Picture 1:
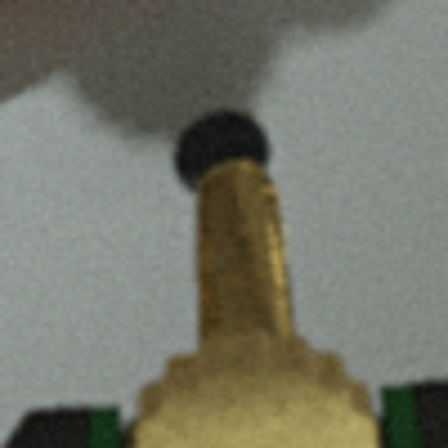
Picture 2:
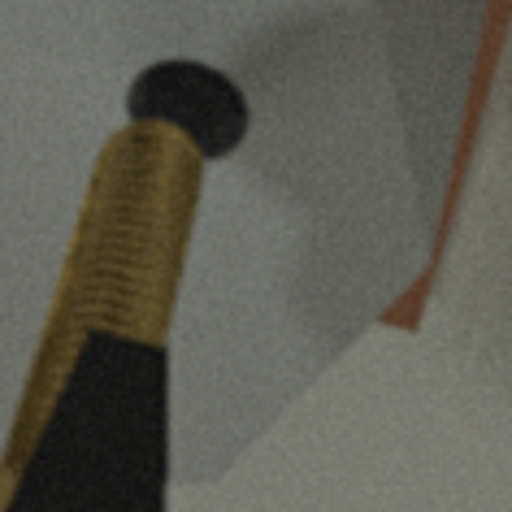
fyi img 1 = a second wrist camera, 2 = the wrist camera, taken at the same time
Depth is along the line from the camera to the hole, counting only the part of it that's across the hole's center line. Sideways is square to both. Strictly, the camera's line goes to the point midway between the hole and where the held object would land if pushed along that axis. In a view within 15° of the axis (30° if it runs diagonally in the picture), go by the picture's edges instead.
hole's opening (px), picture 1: (222, 156)
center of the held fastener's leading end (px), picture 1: (236, 199)
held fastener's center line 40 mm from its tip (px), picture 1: (250, 396)
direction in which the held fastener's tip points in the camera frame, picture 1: [-0.05, -0.34, 0.94]
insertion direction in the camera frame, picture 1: [-0.24, -0.38, 0.89]
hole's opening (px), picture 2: (187, 111)
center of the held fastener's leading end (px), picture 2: (150, 166)
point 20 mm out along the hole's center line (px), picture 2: (117, 292)
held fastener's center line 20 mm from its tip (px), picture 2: (108, 322)
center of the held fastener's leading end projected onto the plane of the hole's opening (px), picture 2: (175, 104)
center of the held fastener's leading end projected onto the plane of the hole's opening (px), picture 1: (219, 166)
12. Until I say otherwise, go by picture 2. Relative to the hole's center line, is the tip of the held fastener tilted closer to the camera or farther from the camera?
farther
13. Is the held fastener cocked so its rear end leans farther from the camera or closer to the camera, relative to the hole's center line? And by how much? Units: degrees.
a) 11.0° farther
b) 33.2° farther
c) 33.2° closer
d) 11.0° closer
d
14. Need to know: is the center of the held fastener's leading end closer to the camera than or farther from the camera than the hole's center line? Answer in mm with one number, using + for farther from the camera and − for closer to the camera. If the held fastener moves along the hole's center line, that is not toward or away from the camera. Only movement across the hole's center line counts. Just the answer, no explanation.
-0.2
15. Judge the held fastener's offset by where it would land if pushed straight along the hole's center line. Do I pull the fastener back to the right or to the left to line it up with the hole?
right
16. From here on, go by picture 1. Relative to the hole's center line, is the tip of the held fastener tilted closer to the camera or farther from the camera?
farther
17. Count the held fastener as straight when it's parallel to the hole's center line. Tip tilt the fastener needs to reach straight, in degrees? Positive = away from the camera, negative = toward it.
-7.6°
